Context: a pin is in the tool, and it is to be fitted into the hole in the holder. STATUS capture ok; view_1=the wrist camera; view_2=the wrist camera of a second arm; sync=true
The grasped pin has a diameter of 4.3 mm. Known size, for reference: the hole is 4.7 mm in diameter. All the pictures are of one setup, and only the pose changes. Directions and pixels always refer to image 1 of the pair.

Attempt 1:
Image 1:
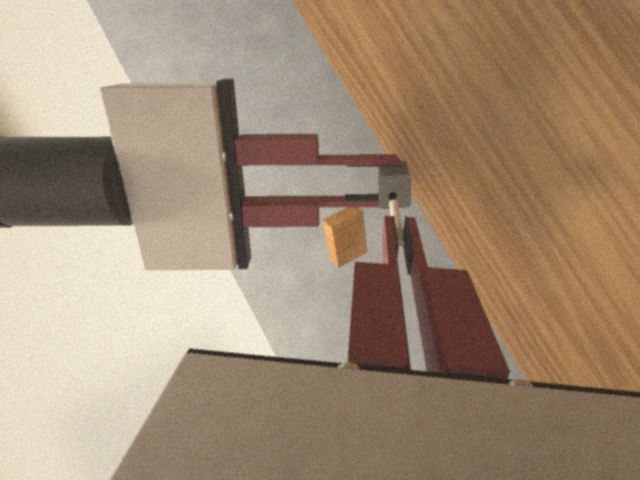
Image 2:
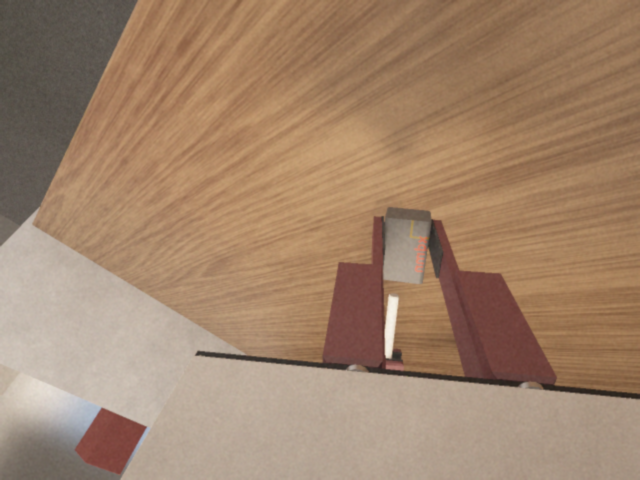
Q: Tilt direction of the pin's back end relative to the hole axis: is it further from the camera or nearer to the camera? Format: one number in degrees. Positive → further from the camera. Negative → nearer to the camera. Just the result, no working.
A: 0
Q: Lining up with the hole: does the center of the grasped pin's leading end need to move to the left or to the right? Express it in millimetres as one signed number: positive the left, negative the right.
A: 0.0
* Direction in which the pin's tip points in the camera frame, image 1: [0.10, -0.46, 0.88]

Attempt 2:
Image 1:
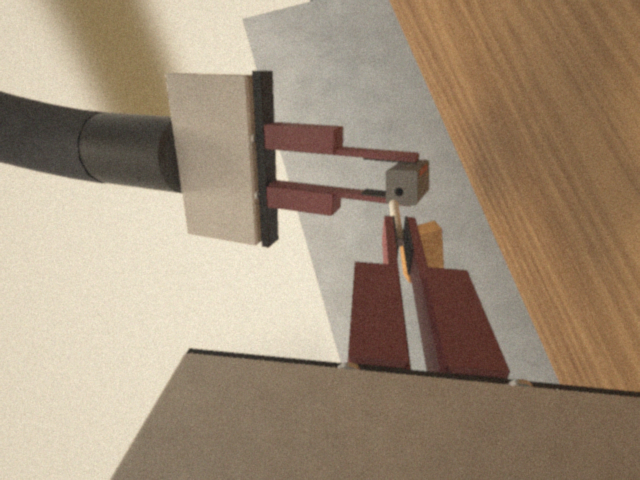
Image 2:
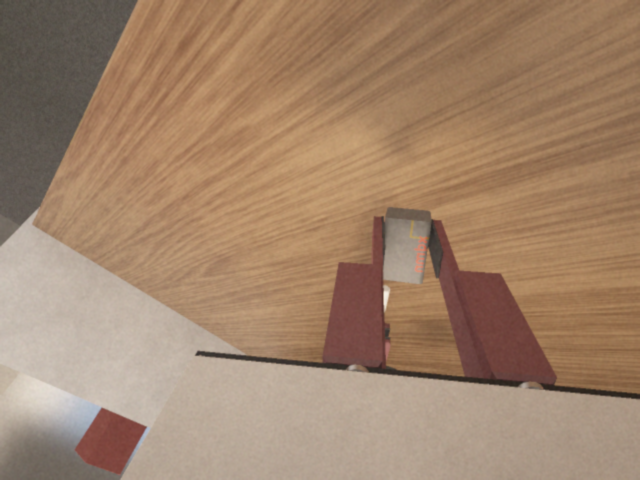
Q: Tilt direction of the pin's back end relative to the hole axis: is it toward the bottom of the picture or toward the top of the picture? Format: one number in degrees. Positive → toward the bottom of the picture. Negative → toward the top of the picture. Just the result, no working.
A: +3
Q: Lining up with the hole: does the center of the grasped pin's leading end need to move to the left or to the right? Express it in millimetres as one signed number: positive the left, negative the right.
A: -0.3
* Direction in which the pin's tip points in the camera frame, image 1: [0.10, -0.46, 0.88]

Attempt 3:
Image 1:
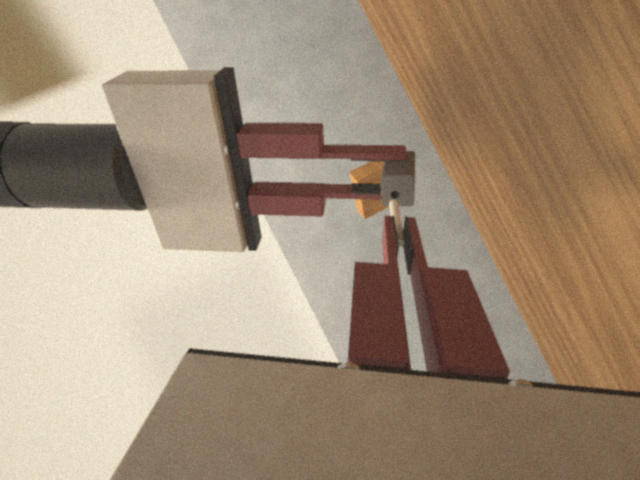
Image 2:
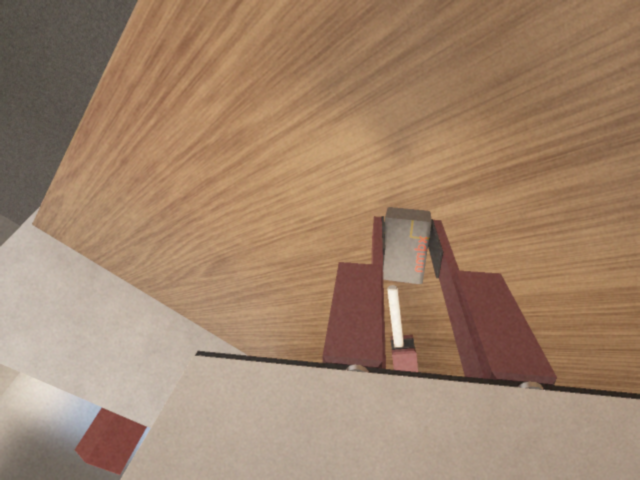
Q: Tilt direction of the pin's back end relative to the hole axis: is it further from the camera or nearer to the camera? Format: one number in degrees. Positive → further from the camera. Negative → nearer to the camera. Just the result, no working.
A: -12
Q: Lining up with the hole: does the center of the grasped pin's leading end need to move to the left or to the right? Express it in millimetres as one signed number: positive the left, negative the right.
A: -0.1
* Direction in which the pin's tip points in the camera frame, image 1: [0.10, -0.46, 0.88]

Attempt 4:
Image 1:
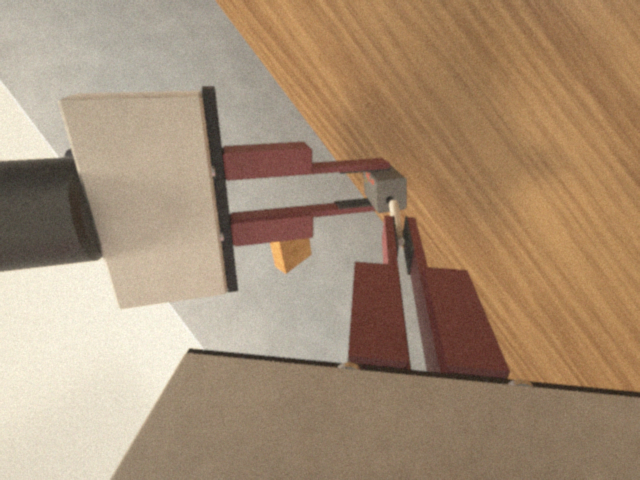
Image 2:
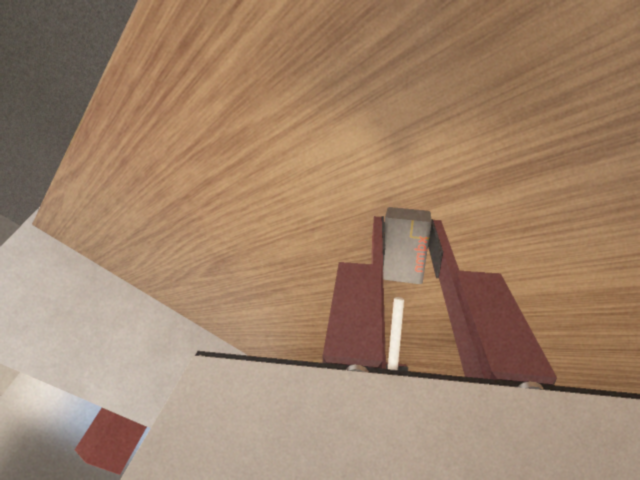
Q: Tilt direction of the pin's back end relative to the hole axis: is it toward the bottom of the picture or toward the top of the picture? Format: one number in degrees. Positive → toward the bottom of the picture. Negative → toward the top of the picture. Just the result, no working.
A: 0
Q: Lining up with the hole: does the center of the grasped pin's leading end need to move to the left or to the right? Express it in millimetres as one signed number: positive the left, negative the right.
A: -1.6
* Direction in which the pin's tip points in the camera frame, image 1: [0.10, -0.46, 0.88]
